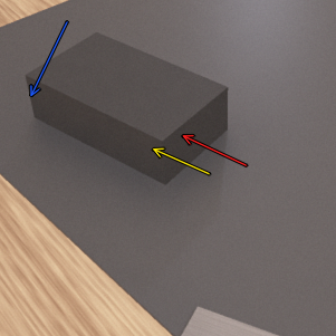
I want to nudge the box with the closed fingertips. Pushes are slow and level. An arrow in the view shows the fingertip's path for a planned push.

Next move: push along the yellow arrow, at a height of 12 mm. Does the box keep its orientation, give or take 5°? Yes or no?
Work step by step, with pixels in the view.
The push goes from [209, 173] to [153, 149].
In the view, it goes mostly left.
The center of mass is at [128, 102].
The push's line passes below the center of mass.
Pushing left, below the center of mass, turns it clockwise.
Answer: No
